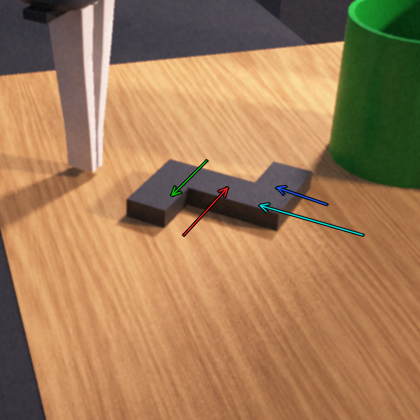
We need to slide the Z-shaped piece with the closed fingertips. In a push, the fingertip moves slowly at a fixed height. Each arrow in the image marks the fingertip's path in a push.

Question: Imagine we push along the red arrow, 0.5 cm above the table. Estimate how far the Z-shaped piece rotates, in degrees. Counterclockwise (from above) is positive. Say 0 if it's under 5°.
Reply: 0
